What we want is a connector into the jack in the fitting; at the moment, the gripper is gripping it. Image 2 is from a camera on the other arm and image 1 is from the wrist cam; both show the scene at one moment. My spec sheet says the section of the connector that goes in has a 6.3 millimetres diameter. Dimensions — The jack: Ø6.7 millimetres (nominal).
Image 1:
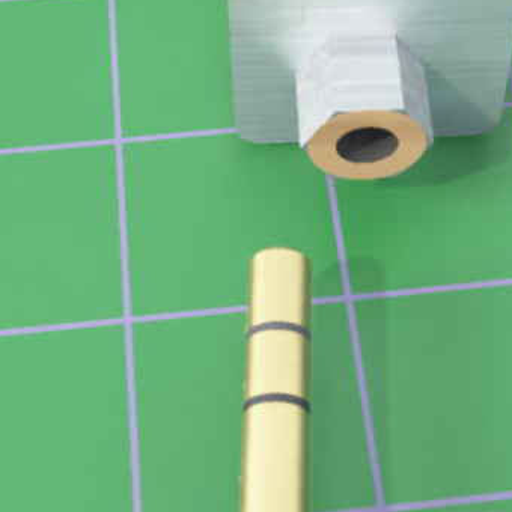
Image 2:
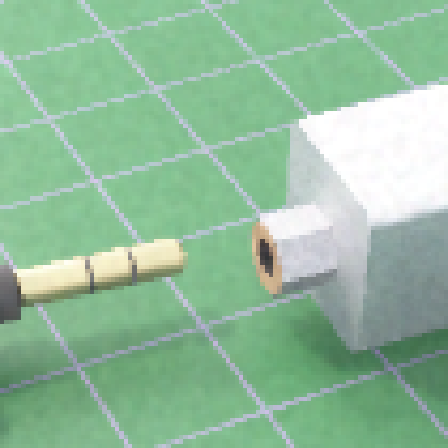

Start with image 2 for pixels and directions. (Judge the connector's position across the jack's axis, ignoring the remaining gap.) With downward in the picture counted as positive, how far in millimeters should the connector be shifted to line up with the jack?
+4.0 mm
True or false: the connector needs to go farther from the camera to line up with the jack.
False
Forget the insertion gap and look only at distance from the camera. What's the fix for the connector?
Move it toward the camera.
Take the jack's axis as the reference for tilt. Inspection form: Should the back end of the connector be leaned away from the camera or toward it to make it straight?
The back end should be leaned 3° toward the camera.
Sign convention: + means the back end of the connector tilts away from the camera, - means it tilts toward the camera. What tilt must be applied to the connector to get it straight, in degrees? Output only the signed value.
-3
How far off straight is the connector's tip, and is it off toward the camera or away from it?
3°, toward the camera
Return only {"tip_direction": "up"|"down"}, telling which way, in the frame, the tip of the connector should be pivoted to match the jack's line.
{"tip_direction": "up"}
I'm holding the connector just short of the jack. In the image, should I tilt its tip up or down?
Up
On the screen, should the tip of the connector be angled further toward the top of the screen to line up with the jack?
Yes
